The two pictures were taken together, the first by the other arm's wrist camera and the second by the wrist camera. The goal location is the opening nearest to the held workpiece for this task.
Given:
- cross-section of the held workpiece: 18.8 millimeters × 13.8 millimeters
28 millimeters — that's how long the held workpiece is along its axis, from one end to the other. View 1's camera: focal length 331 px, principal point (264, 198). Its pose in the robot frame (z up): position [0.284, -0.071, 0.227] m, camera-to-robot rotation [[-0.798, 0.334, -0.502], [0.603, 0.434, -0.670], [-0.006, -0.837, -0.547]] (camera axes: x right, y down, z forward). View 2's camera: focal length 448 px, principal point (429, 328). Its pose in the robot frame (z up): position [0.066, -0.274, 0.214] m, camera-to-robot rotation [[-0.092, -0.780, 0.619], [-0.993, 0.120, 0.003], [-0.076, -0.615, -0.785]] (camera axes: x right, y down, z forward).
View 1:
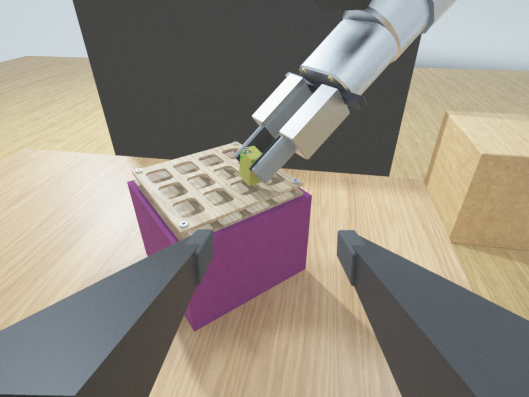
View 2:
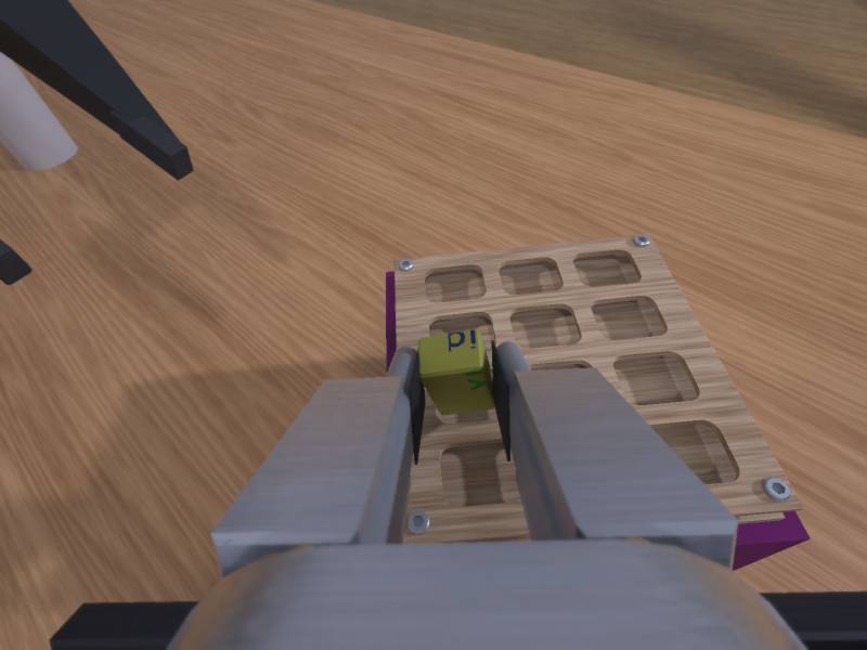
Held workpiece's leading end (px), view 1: (249, 178)
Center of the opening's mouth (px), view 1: (245, 186)
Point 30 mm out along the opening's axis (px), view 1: (244, 156)
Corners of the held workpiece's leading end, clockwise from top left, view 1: (239, 174), (250, 171), (260, 182), (248, 185)
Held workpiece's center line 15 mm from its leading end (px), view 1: (251, 164)
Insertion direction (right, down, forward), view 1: [0.01, 0.84, 0.55]
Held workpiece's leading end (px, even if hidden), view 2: (466, 394)
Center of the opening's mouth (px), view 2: (470, 395)
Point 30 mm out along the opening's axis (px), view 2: (469, 345)
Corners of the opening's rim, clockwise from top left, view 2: (432, 374), (501, 367), (511, 417), (436, 425)
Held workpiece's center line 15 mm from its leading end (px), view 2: (457, 373)
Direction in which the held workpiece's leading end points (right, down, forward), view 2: [0.25, 0.56, 0.79]
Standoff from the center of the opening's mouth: 0.0076 m
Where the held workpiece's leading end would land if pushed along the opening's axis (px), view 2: (466, 405)
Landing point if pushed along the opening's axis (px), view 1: (250, 186)

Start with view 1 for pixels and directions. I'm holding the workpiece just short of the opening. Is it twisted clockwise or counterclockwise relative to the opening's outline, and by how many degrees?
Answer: Clockwise, 4 degrees.

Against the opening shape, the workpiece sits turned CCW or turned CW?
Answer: CW

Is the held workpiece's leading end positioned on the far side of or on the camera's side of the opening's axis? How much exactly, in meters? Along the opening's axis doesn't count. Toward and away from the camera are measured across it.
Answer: 0.0006 m to the far side

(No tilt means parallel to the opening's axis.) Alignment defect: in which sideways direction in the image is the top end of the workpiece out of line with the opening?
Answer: Right

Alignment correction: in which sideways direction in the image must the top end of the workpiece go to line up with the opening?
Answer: Left

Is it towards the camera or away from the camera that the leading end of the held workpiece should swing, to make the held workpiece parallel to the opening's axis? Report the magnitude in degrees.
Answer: 7 degrees towards

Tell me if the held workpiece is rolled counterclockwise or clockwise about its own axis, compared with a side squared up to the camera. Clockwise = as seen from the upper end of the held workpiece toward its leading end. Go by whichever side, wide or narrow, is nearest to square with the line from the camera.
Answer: Counterclockwise
